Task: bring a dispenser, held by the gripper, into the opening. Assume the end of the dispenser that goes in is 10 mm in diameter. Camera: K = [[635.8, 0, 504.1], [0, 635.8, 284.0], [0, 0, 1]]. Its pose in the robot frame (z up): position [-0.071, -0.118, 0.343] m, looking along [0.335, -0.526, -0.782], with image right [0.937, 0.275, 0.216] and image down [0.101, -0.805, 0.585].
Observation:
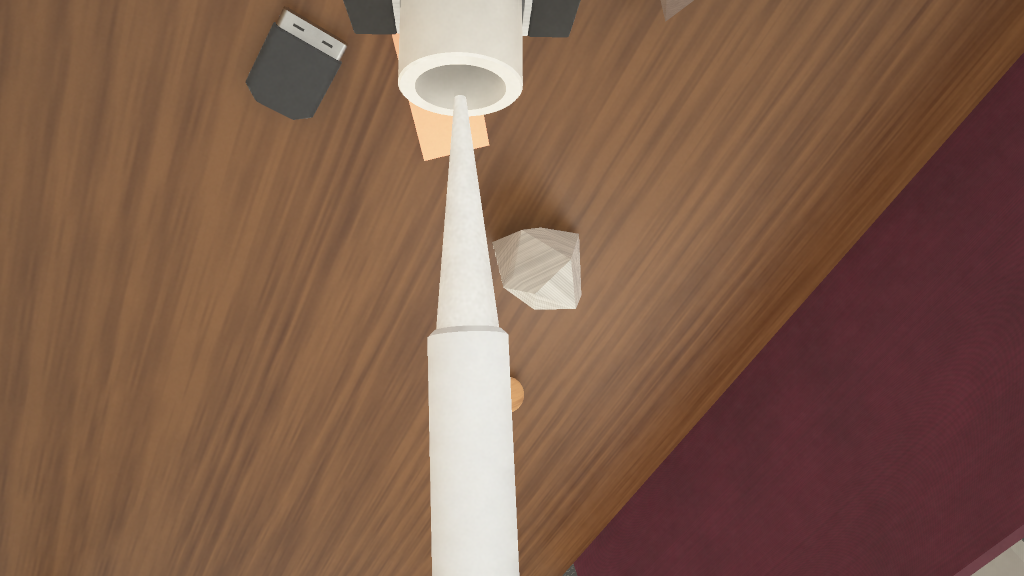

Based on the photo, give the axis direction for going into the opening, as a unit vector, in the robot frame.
[-0.04, 0.68, -0.73]
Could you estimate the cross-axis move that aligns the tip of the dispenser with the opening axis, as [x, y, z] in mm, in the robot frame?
[1.0, -2.2, -2.1]
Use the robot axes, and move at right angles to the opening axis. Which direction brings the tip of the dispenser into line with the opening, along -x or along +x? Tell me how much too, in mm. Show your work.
Move right ≈ 0.1 mm, along [0.96, 0.23, 0.17]
Move farther from the camera ≈ 3.3 mm, along [0.28, -0.70, -0.66]
x: 0.1 × 0.96 + 3.3 × 0.28 = 1.0 mm
Final answer: +x, 1.0 mm
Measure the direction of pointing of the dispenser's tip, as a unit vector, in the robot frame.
[-0.07, 0.67, -0.74]
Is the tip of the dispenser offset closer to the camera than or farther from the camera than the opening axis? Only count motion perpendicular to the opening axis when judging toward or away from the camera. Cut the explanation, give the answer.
closer
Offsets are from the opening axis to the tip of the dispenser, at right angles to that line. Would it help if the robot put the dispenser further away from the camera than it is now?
Yes
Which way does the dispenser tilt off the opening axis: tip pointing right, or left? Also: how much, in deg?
left, 2°
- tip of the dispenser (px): (460,97)
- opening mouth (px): (460,88)
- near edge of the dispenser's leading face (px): (460,94)
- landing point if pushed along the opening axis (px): (460,79)
